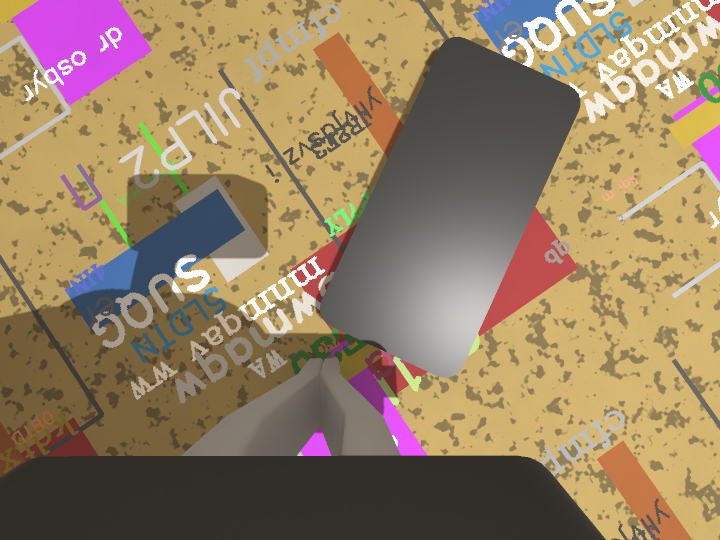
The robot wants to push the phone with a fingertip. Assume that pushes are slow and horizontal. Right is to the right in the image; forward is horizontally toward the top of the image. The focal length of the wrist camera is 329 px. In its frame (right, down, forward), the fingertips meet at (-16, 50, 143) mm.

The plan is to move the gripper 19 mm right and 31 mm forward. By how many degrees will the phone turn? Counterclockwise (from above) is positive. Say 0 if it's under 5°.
0
